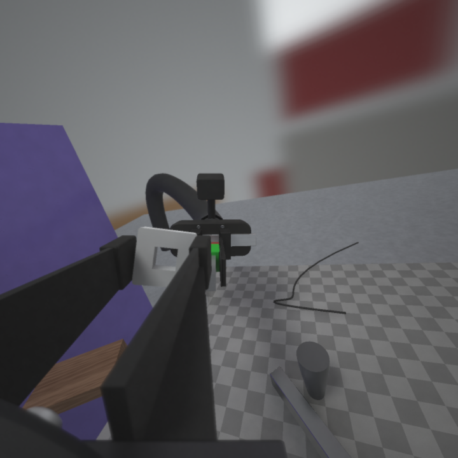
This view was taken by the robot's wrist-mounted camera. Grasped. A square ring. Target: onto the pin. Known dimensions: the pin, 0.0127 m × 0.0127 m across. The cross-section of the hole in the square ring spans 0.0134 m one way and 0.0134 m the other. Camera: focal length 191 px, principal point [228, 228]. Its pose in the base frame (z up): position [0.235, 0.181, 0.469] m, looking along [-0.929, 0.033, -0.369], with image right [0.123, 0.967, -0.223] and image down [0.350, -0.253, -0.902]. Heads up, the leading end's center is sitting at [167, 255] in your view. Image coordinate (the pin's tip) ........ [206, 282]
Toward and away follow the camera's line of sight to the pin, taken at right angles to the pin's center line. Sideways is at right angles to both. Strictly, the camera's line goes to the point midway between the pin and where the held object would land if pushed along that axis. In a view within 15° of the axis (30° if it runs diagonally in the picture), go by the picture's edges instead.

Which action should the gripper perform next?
Tilt the square ring's tail end 3° to the left and 7° further from the camera, pivoting on its leading end. Roll it 9° anticlockwise, as seen from its tail end. Shift the square ring 30.9 mm to the right and 10.4 mm further from the camera. Then slide it straight on.

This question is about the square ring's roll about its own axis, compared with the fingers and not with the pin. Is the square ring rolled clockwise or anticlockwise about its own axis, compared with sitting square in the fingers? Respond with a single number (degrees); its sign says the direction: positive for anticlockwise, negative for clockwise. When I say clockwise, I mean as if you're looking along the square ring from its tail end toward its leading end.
-8

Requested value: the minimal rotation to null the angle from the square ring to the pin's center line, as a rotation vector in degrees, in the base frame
[1, 4, -7]

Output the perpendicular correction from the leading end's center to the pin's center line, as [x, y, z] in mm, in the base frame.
[5.6, 18.8, -26.0]

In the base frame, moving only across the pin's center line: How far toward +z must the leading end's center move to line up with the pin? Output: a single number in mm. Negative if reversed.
-26.0
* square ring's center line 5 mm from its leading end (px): [166, 257]
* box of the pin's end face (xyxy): [197, 273, 216, 291]
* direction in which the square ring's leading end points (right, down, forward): [-0.17, -0.06, 0.98]
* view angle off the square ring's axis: 13°
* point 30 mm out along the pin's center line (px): [204, 306]
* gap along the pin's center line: 3.8 mm
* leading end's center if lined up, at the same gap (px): [206, 285]
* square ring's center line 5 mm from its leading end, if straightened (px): [165, 258]
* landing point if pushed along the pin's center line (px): [168, 254]
